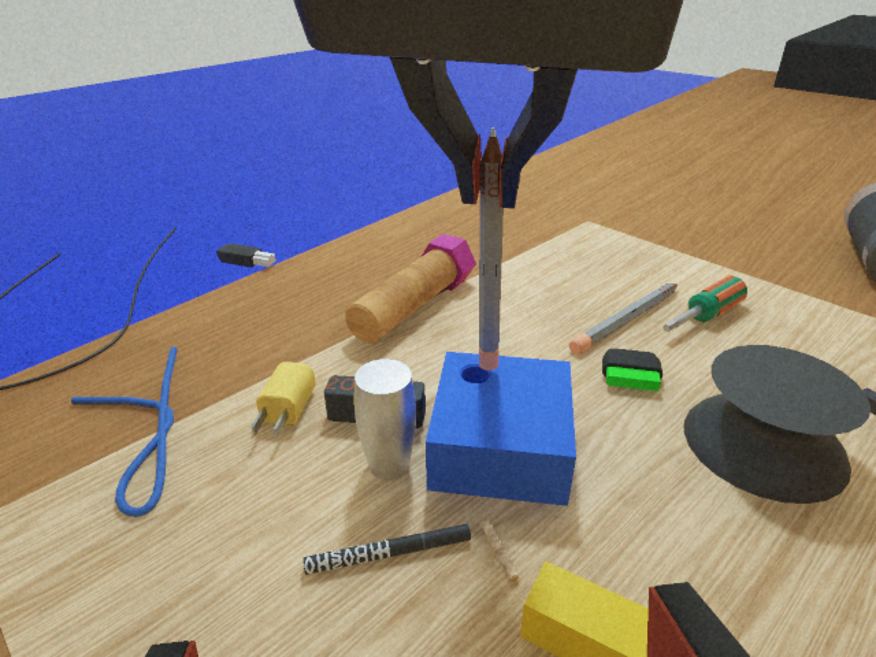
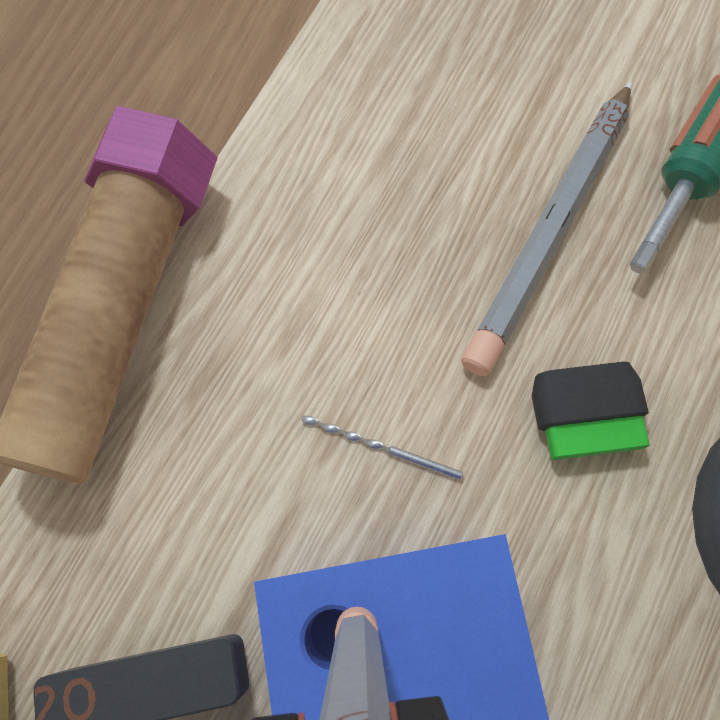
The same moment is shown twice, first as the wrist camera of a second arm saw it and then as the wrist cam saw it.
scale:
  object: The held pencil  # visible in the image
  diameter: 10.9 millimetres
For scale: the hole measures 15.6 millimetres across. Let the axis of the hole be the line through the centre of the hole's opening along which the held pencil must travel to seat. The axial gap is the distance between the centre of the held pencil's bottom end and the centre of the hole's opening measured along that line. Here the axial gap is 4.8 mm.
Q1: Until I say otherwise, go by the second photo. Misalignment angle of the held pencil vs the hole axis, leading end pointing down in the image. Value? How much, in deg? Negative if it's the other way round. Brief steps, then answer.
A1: Leading end at (356, 627)
50 mm back along its center line: (355, 666)
If it were straight, that would be at (357, 641)
The difference has a component of 24.9 px down in the image
At about 5.4 px/mm, that's 24.9 / 5.4 = 4.6 mm
Its rear end leans asin(4.6 / 50) = 5° that way, so its leading end points up in the image
Answer: -5
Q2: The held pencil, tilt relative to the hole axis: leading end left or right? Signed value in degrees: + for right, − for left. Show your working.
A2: Leading end at (356, 627)
50 mm back along its center line: (355, 666)
If it were straight, that would be at (357, 641)
The difference has a component of 1.5 px left
At about 5.03 px/mm, that's 1.5 / 5.03 = 0.3 mm
Its rear end leans asin(0.3 / 50) = 0° that way
Answer: 0
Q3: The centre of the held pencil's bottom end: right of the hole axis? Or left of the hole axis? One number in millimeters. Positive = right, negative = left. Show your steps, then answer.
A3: Leading end at (356, 627), hole at (333, 639)
Gap along the axis ≈ 4.8 mm
Pushed straight in, it lands at (356, 626)
Its miss has a component of 23.8 px right
Scale that way ≈ 3.7 px/mm
Offset = 23.8 / 3.7 = 6.4 mm
Answer: 6.4
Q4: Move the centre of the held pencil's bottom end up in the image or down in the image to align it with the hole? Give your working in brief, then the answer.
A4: Leading end at (356, 627), hole at (333, 639)
Gap along the axis ≈ 4.8 mm
Pushed straight in, it lands at (356, 626)
Its miss has a component of 13.0 px up in the image
Scale that way ≈ 3.94 px/mm
Offset = 13.0 / 3.94 = 3.3 mm
Answer: down
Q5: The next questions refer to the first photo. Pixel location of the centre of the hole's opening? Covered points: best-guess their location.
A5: (475, 373)
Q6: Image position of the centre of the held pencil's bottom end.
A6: (488, 365)
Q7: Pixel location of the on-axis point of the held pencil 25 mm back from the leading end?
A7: (489, 329)
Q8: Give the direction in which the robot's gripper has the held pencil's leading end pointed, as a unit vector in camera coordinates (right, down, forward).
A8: [0.04, 0.79, 0.62]
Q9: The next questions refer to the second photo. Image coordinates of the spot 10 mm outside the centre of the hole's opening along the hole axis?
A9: (331, 642)
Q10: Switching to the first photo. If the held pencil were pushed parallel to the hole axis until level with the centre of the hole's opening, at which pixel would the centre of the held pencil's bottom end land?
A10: (488, 372)
